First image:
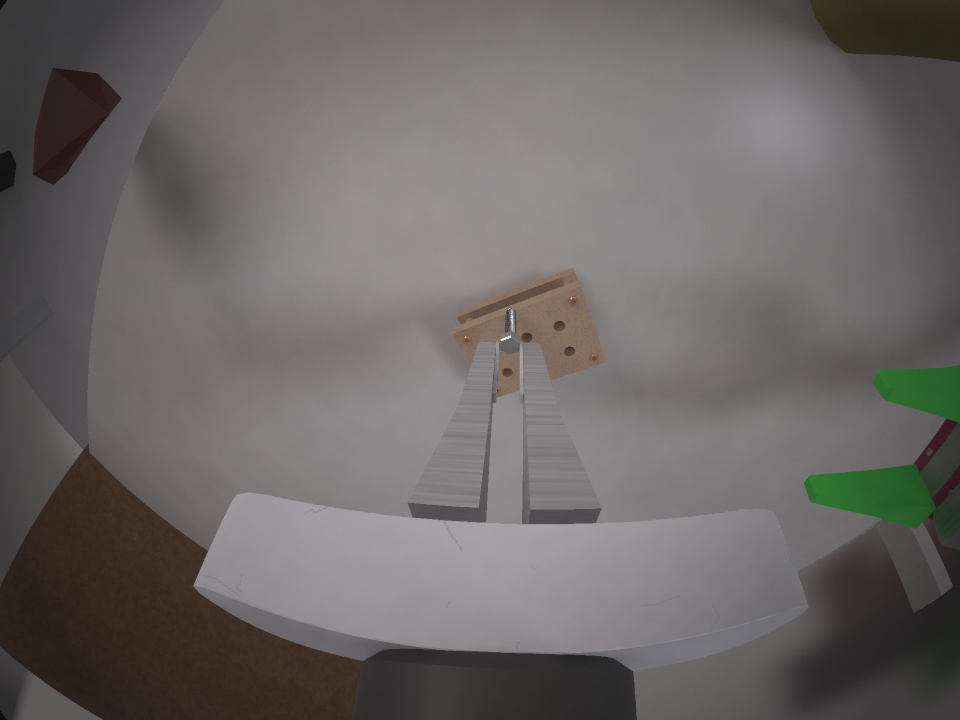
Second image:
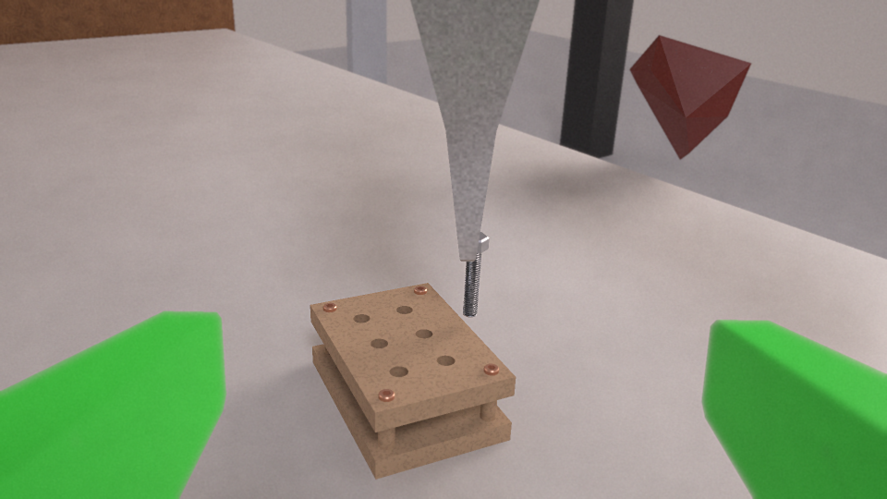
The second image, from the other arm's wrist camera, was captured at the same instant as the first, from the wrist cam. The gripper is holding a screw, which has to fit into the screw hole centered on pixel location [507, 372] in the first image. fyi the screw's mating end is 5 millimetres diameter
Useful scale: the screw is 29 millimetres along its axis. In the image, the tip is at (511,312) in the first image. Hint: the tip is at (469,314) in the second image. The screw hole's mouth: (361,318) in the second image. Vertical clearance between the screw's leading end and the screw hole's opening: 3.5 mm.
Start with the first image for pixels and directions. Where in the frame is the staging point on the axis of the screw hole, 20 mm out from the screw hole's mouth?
(506,397)

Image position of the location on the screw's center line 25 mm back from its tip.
(509,341)

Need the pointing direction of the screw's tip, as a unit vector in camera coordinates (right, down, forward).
[0.06, -0.56, 0.83]

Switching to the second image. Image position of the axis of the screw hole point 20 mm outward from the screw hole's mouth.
(360,265)

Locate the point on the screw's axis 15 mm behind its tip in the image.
(472,274)

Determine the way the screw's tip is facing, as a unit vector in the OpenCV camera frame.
[-0.05, 0.91, 0.41]

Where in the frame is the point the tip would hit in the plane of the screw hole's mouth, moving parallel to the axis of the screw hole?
(469,322)

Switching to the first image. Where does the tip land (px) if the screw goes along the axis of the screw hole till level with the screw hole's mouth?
(511,309)

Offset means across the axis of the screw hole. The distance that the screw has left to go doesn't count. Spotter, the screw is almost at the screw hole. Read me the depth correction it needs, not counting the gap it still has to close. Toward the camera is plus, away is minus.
-36.6 mm

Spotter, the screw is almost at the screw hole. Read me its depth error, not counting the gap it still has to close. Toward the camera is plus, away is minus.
+36.6 mm

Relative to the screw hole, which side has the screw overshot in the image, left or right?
Right

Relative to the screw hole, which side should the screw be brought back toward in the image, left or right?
Left
